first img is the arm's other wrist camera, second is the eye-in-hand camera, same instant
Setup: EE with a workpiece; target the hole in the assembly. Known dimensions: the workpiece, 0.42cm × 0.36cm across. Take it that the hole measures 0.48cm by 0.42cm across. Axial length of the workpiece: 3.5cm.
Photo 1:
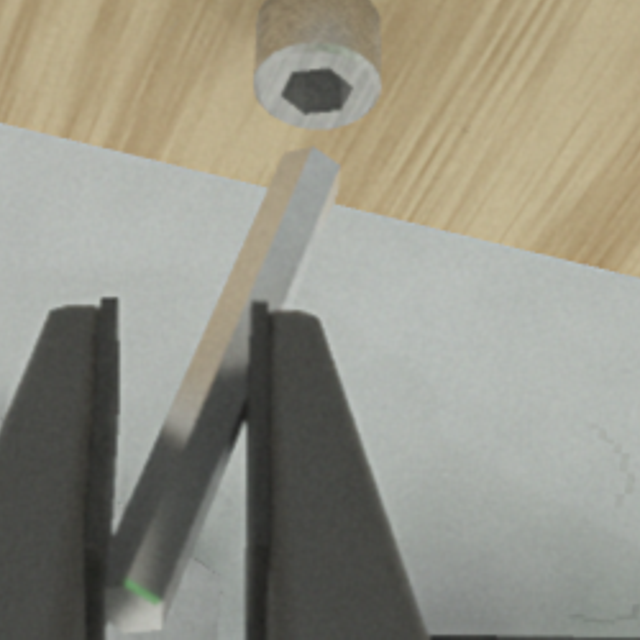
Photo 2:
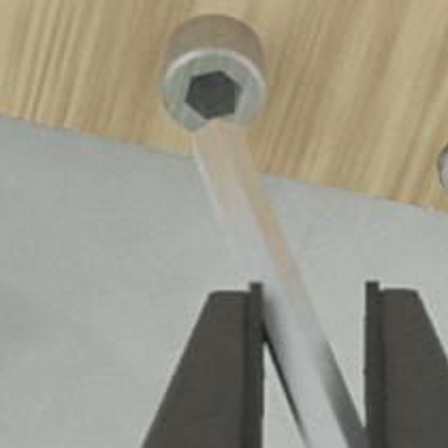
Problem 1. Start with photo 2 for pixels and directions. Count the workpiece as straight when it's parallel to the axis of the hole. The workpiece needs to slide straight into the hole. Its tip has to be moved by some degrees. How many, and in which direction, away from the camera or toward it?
8.5 degrees, away from the camera.
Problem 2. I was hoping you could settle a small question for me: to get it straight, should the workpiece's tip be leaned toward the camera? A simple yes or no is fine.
No
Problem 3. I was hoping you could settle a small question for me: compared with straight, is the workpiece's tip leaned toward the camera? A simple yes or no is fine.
Yes
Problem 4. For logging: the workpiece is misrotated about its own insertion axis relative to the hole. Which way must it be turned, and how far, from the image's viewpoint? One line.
clockwise 17.1 degrees
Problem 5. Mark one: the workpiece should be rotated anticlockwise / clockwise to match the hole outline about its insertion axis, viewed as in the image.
clockwise
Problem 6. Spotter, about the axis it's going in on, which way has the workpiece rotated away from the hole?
Counterclockwise
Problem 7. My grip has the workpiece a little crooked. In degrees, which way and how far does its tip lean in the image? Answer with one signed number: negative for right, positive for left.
15.1°
